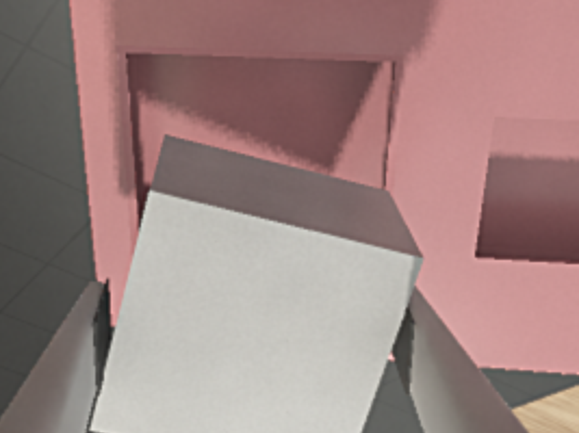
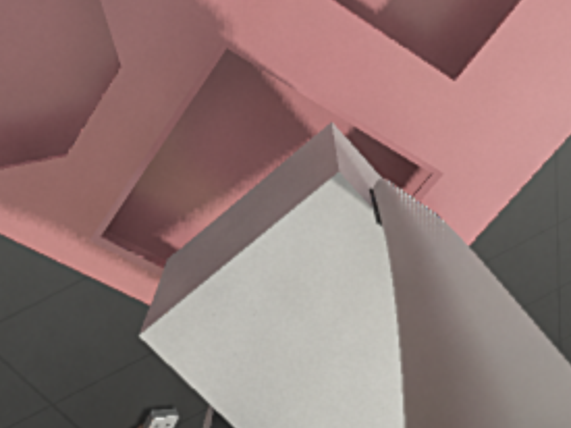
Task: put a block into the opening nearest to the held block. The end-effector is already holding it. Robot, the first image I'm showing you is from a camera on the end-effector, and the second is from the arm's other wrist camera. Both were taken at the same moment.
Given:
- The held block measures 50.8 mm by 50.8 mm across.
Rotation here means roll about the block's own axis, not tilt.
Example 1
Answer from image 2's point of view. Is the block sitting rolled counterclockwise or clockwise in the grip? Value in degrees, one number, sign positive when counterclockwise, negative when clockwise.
-15
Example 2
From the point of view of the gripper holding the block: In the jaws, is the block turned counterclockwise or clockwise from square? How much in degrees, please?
clockwise, 15°
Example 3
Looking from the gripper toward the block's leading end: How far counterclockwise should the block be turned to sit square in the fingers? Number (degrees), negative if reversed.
15
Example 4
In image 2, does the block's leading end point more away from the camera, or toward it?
away
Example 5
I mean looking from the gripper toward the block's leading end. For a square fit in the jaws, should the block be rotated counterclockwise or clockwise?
counterclockwise
